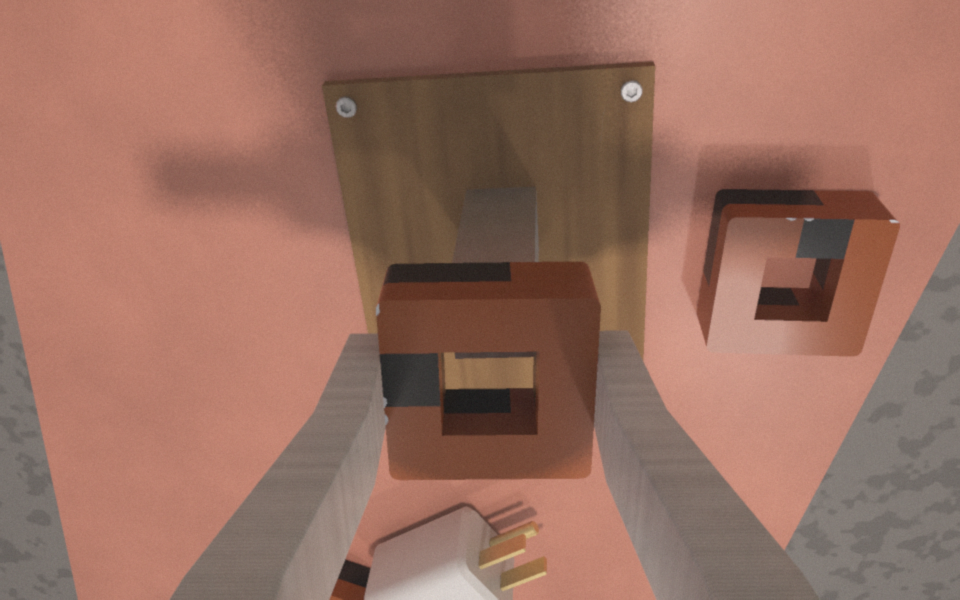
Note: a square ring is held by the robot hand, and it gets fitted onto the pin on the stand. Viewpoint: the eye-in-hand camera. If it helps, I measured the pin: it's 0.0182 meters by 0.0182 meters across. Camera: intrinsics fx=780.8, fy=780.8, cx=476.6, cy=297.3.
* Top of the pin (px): x=493, y=323
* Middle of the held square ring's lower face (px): x=488, y=350
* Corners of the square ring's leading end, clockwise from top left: x=385, y=263, x=590, y=260, x=581, y=429, x=398, y=430
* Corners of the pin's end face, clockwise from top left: x=446, y=288, x=534, y=285, x=537, y=357, x=455, y=358
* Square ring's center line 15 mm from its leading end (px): x=489, y=389
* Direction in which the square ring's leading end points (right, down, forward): [0.01, -0.44, 0.90]
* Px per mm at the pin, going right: 4.7
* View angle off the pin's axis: 34 deg
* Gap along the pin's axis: 0.0055 m
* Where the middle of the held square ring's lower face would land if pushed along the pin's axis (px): x=490, y=335
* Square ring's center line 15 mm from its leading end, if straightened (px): x=484, y=396
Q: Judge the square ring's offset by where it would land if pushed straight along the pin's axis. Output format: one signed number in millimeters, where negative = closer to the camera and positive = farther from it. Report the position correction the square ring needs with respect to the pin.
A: -3.2
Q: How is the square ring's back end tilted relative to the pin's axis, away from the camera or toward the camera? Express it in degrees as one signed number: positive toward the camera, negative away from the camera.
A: 6
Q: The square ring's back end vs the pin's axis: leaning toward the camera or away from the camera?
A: Toward
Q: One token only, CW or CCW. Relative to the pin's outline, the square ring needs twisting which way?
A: CCW
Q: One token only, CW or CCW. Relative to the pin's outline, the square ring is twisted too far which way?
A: CW
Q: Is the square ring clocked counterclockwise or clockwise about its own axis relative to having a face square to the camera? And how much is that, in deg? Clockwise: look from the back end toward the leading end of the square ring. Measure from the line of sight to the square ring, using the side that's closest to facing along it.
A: 0 deg
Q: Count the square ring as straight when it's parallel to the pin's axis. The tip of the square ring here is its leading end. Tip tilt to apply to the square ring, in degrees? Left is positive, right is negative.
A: -3°
